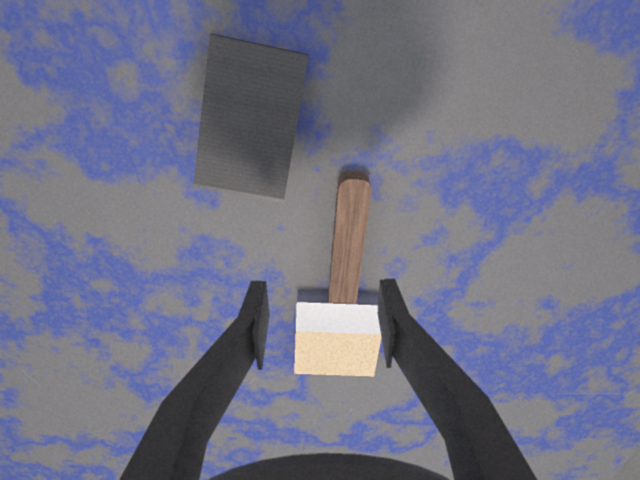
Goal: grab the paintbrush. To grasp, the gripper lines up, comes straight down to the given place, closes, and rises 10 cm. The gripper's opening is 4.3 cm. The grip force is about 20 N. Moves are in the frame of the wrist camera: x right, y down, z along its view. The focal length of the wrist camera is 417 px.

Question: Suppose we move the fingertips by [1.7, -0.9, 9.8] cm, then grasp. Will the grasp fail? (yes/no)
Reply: no

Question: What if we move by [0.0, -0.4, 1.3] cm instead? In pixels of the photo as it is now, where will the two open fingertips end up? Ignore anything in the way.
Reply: [271, 284] and [374, 282]

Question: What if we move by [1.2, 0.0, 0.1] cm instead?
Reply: [299, 297] and [408, 296]

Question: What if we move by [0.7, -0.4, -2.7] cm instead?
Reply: [278, 295] and [410, 293]

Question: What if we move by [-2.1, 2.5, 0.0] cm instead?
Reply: [214, 360] and [324, 359]

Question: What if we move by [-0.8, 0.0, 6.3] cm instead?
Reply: [268, 281] and [347, 280]

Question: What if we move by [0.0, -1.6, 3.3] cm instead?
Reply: [276, 254] and [368, 253]

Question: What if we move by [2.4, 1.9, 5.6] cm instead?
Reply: [327, 319] and [409, 317]

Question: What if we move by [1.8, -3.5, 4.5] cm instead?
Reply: [314, 215] and [400, 213]
